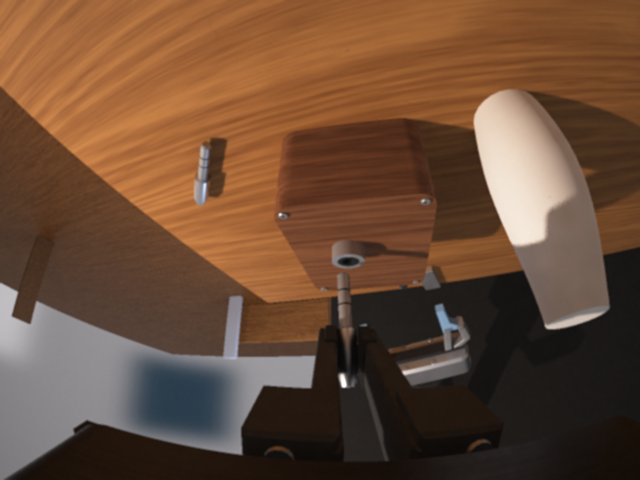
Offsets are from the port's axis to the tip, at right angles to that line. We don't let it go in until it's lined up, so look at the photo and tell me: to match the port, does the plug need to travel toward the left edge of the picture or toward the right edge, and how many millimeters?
Toward the right edge, 2.9 mm
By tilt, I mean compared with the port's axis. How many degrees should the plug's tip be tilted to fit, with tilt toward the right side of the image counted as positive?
2.1°
